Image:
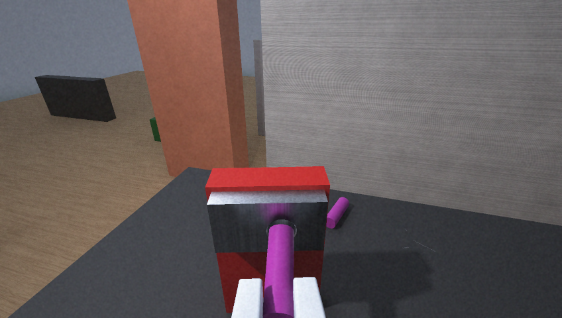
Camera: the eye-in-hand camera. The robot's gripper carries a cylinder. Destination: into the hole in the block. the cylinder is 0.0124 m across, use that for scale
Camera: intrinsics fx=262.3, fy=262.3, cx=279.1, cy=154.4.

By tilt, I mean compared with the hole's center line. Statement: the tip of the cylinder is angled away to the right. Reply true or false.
true
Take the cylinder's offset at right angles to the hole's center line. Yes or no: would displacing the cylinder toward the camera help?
No
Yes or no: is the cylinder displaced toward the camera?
Yes
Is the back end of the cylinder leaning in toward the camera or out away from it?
away
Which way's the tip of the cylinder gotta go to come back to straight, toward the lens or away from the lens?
Away
